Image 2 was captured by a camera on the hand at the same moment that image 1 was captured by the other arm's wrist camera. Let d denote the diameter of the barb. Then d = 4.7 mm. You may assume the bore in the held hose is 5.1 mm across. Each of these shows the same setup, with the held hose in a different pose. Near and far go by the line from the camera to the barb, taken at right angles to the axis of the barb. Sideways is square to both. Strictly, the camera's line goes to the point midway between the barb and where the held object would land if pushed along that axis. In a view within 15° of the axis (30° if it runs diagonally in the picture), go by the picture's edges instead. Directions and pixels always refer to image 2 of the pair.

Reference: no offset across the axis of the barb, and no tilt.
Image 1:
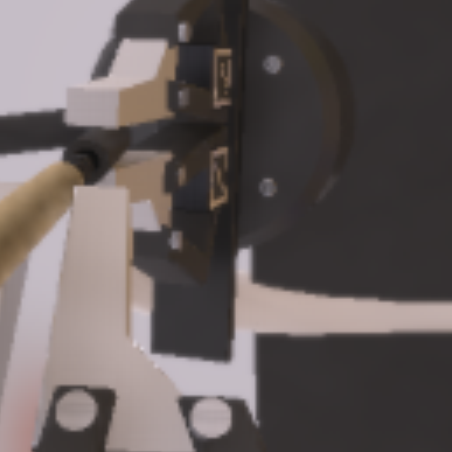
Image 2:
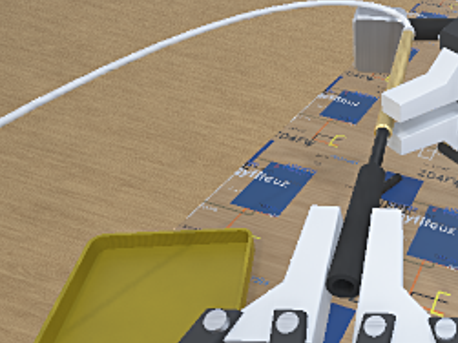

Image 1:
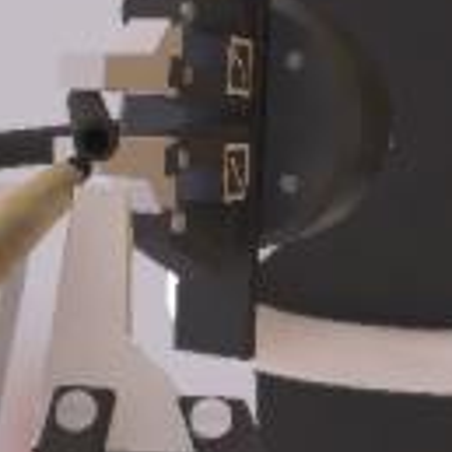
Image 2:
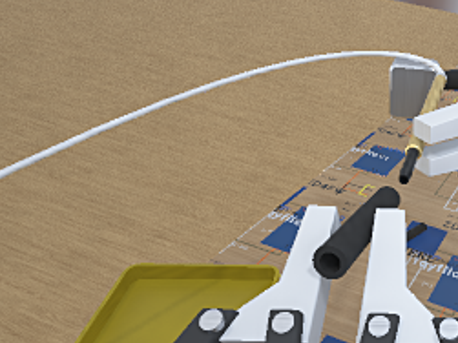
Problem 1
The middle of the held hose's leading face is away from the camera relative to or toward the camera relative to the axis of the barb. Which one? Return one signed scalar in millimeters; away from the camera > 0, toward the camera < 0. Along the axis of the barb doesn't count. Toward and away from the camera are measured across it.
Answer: 1.6
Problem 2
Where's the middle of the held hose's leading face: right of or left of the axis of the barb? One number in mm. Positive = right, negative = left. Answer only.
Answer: -2.5
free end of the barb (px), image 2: (403,179)
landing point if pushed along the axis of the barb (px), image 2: (395,180)

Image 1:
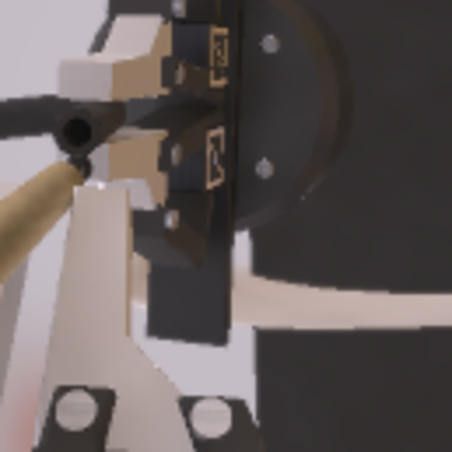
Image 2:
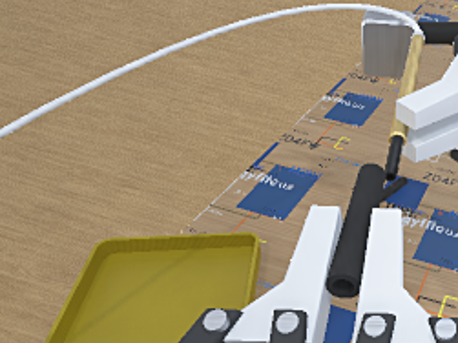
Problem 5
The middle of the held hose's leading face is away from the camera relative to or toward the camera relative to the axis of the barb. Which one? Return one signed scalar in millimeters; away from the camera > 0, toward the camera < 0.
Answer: 0.0
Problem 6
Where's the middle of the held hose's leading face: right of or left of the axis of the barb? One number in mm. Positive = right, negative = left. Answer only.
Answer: -5.5
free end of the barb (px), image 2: (390,176)
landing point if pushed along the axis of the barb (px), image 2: (372,173)

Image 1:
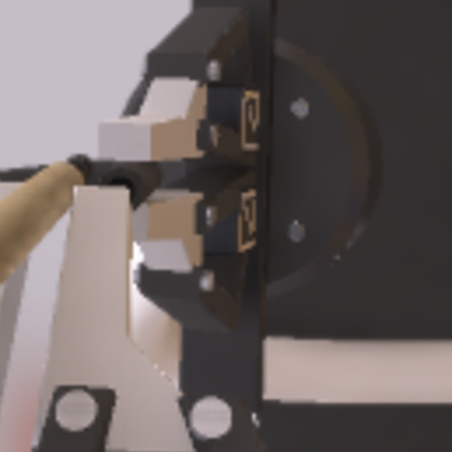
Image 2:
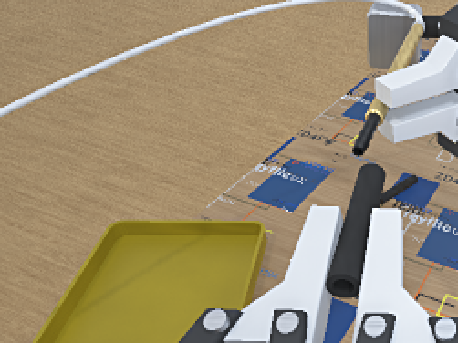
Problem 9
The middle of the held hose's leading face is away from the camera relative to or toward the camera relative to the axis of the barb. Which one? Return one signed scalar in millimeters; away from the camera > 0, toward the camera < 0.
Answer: 4.0
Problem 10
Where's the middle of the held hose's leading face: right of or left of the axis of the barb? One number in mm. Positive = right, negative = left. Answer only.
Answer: 6.7
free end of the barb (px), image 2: (358,151)
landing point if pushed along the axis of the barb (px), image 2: (374,169)
